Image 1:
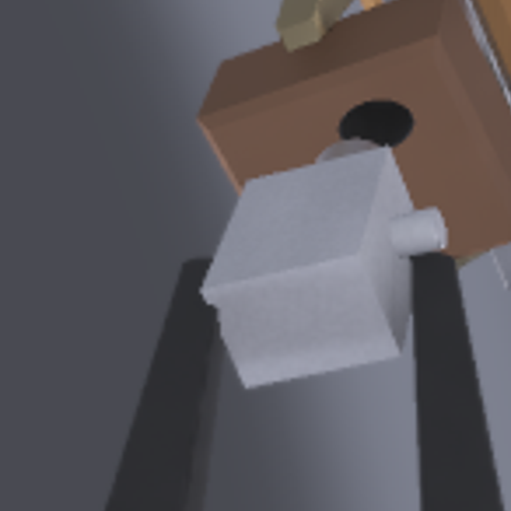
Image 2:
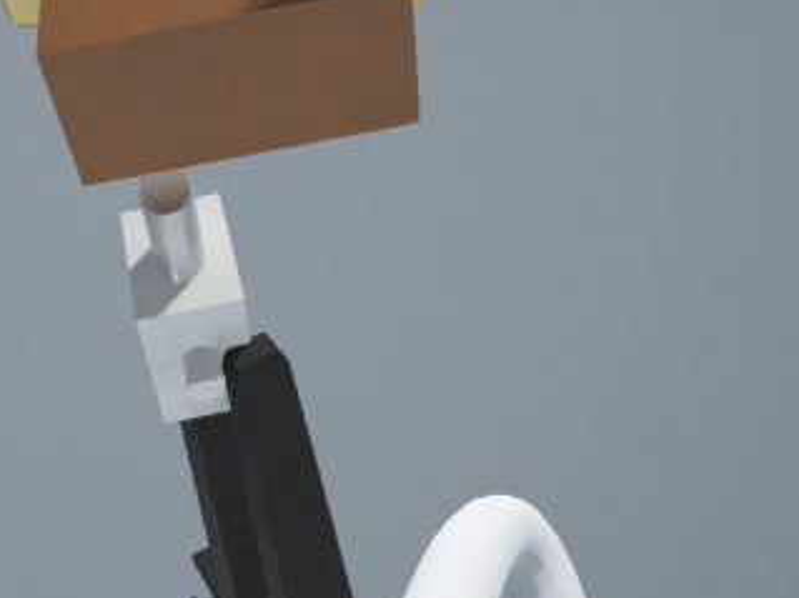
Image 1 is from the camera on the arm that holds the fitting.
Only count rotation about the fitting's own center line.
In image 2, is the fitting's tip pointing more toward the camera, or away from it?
Toward
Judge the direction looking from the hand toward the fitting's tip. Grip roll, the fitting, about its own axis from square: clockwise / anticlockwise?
Anticlockwise
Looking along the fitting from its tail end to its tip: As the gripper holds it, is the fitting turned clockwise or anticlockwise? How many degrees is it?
Anticlockwise, 18 deg
